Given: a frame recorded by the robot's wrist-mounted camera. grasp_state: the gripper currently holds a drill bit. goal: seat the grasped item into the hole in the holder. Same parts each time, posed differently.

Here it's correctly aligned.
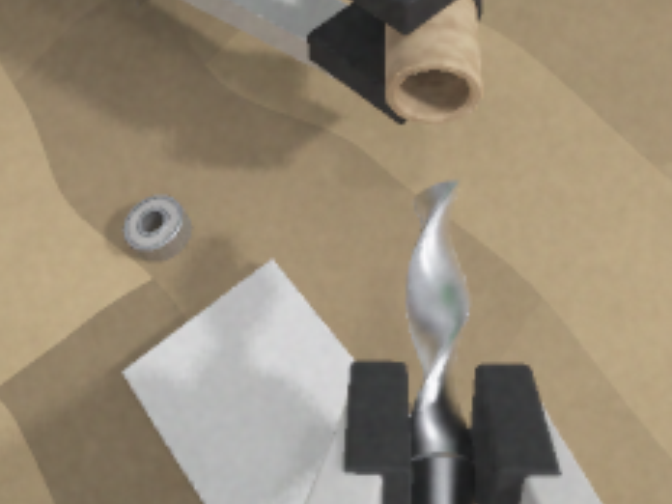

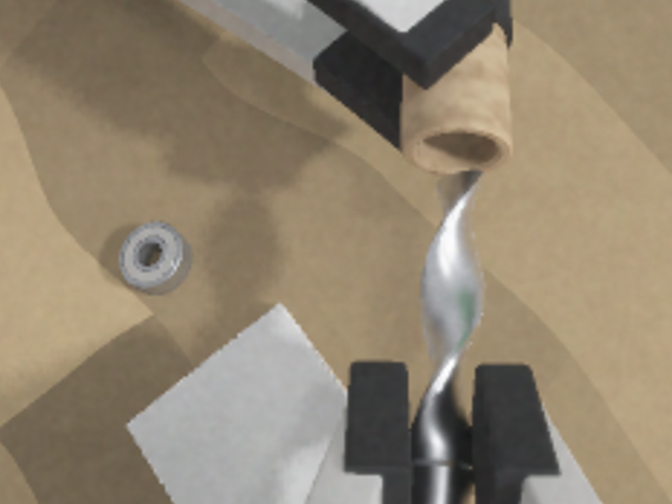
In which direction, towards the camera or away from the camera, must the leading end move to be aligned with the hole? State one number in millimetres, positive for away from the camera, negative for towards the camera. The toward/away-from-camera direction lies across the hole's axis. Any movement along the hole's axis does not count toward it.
-4
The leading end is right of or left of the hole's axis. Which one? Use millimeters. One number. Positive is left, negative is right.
0

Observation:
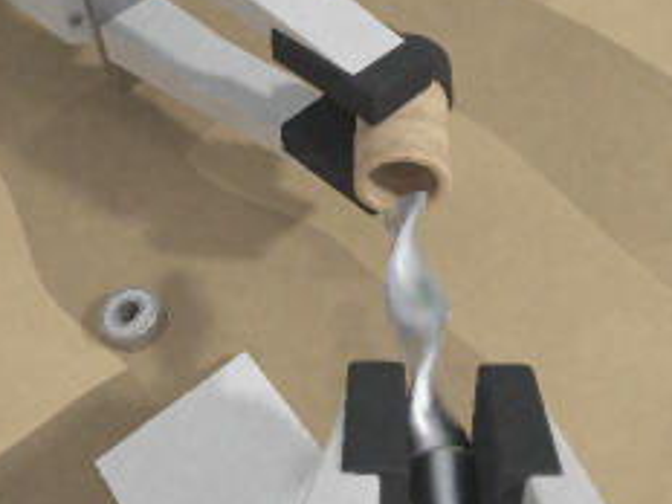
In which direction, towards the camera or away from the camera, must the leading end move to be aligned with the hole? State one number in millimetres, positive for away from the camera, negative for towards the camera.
5
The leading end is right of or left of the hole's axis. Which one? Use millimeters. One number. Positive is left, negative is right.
0

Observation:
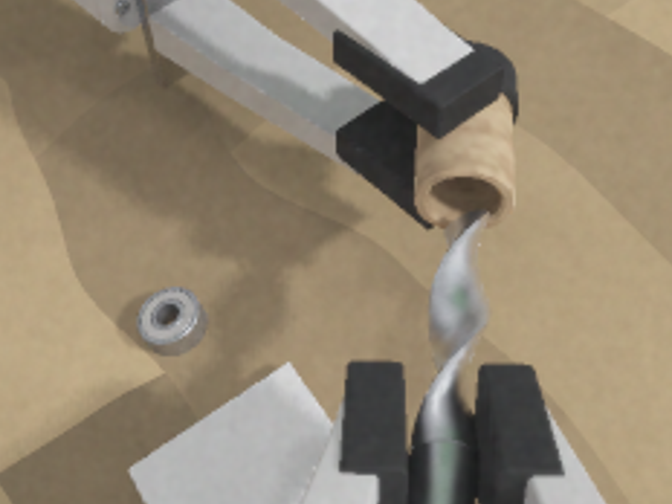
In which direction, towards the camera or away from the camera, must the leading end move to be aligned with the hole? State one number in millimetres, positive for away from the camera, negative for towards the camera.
-4
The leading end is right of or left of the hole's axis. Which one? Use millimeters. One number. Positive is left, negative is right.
-1

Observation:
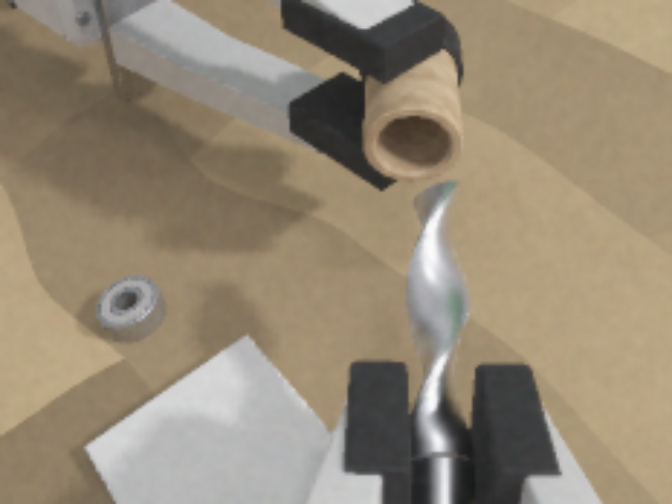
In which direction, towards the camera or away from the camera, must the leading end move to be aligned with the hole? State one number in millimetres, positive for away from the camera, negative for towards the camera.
-1
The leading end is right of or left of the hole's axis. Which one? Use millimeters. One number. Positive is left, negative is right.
-4

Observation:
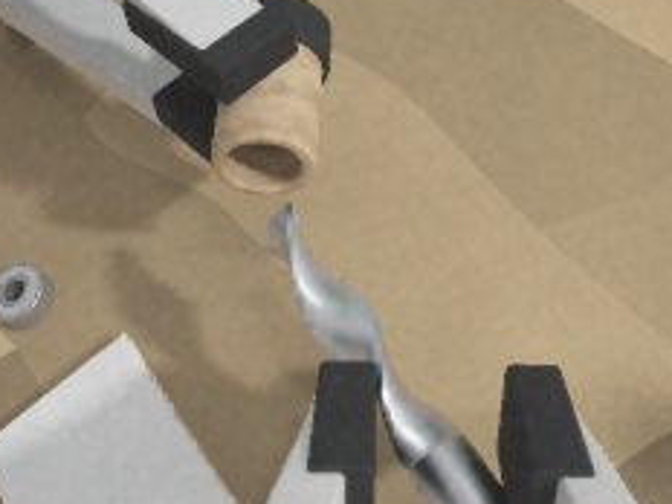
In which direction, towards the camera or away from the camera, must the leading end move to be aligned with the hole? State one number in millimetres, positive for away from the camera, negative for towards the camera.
-5
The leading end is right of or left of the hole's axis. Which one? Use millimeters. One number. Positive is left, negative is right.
-4
